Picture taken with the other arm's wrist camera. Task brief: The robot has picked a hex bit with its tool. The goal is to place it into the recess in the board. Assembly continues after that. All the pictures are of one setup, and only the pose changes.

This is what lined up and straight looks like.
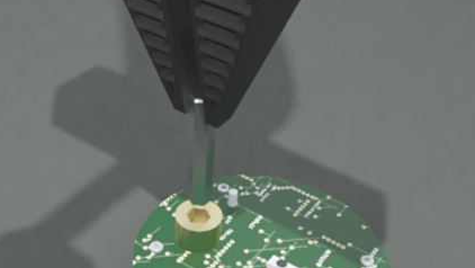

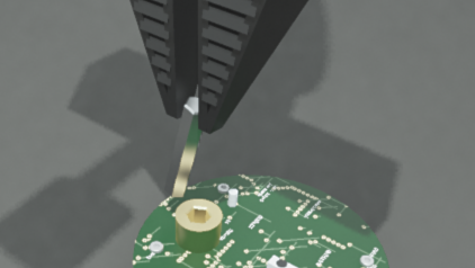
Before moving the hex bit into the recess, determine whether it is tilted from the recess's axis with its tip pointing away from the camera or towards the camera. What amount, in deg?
8.3° away
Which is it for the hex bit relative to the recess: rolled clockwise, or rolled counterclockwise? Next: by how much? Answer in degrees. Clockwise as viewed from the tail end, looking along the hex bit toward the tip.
21.7° counterclockwise
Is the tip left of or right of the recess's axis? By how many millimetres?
8 mm left
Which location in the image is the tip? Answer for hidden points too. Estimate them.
(174, 190)
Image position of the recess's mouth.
(198, 214)

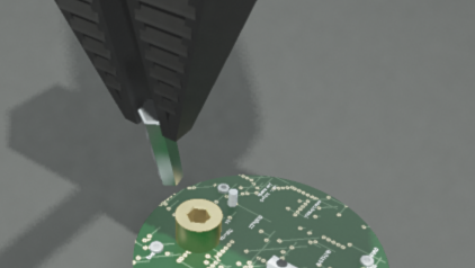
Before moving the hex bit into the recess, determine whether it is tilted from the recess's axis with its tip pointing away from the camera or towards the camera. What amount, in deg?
27.2° away
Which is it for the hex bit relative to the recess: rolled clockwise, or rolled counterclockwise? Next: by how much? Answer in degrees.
1.4° counterclockwise
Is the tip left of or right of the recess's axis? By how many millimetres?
9 mm left
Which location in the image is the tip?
(171, 175)
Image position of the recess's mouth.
(198, 214)

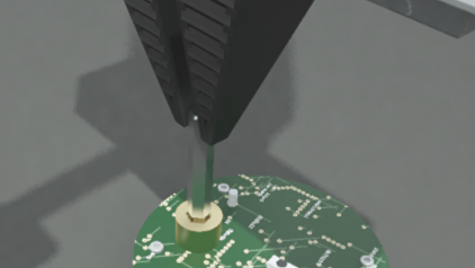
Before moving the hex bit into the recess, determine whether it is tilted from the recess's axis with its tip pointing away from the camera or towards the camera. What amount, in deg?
0.1° away
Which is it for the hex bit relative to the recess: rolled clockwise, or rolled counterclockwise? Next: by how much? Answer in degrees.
0.0°
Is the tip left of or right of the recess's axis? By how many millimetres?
0 mm
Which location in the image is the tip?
(198, 211)
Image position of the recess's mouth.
(198, 214)
